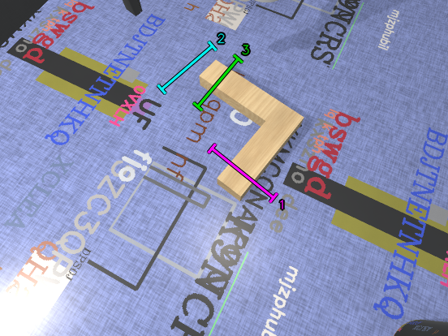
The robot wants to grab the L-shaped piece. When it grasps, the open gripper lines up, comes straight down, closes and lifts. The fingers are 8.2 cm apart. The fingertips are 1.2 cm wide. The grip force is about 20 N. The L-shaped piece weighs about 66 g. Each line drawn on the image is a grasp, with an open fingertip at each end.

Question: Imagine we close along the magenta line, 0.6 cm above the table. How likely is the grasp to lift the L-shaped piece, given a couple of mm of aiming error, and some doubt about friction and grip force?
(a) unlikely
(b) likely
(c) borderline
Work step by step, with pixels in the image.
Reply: Open fingertips: (211, 148) and (273, 197)
Way in: clear.
The fingers overlap it by 1.2 cm from their tips.
Width at the pads: 2.8 cm
Once gripped, the pads press on it head-on.
Weight: about 66 g
Center of mass: (251, 123), 5.7 cm horizontally from the middle of where it's gripped
The pads can hold that.
Answer: b
